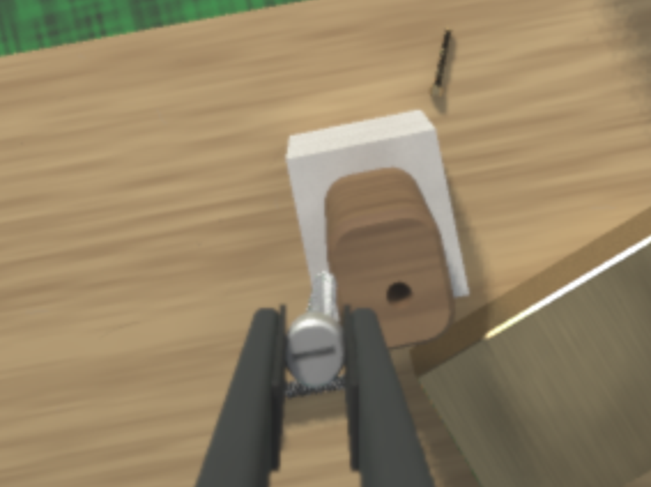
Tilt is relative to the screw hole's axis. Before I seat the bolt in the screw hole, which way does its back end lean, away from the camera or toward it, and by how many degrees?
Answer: Toward the camera, by 10 degrees.
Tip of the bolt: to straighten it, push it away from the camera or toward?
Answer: Toward
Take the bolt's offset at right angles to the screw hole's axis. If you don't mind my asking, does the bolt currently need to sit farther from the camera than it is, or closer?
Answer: farther
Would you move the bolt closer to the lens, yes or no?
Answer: No
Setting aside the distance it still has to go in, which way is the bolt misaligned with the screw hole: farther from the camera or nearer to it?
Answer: Nearer
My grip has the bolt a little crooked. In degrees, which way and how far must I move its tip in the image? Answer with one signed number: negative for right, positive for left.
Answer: 2°
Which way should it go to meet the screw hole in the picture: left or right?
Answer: Right
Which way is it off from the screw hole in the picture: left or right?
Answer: Left
